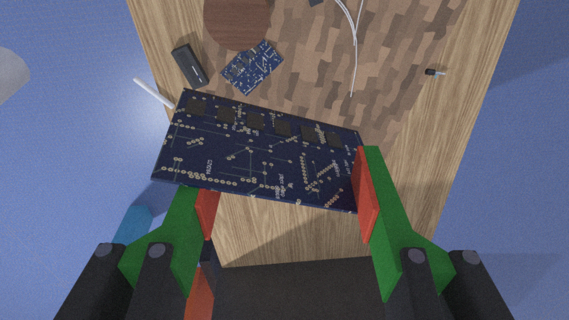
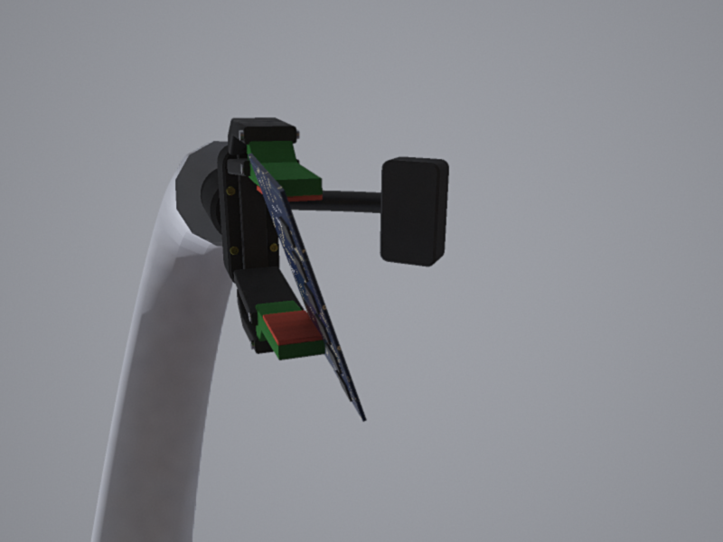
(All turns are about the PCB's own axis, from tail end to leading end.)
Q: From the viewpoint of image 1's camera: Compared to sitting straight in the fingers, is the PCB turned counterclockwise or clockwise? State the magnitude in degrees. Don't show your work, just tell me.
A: Clockwise, 19°
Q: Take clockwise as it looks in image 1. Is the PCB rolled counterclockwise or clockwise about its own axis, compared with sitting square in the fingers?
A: Clockwise
